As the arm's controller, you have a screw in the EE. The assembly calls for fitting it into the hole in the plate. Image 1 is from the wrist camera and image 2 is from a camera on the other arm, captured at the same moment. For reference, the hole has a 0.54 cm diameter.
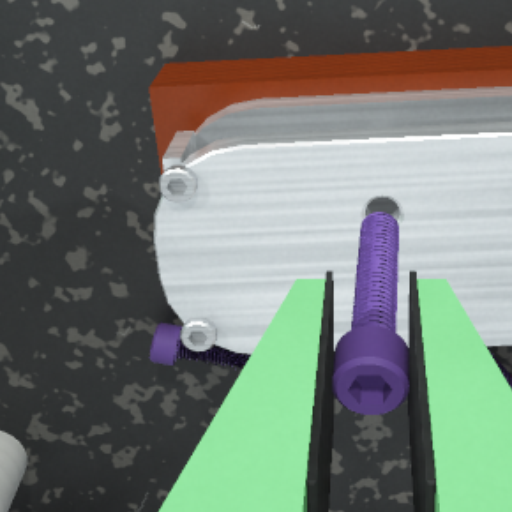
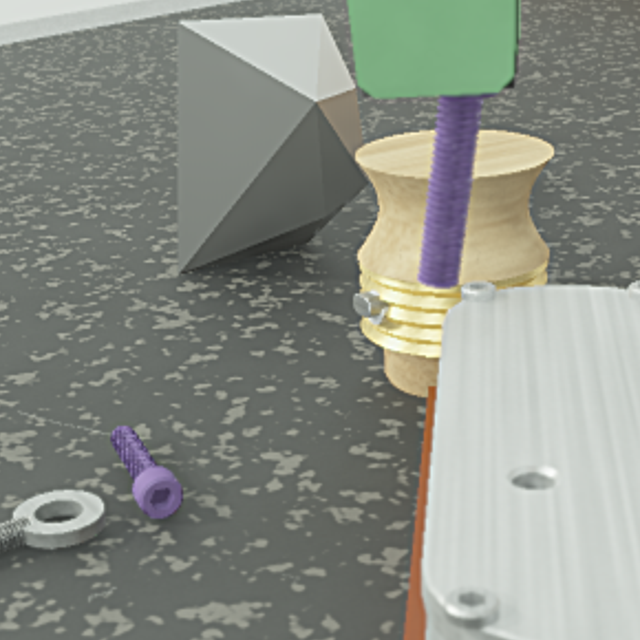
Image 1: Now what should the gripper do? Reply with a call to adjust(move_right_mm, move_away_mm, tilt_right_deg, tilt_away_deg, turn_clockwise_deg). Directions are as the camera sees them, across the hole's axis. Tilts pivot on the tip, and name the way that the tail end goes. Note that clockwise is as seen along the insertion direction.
adjust(0.4, 11.8, 2, -7, 0)

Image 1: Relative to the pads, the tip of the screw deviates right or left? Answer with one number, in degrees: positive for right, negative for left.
3
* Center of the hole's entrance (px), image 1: [382, 214]
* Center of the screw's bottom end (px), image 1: [379, 227]
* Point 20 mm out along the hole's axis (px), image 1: [382, 286]
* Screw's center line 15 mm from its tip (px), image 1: [375, 308]
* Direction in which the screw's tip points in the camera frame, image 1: [0.04, -0.43, 0.90]
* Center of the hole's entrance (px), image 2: [534, 477]
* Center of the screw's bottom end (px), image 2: [437, 281]
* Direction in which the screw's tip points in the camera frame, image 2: [-0.06, 0.86, 0.51]
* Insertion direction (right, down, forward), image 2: [0.05, 0.89, 0.46]
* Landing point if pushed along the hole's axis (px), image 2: [437, 475]
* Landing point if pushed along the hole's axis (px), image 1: [380, 145]
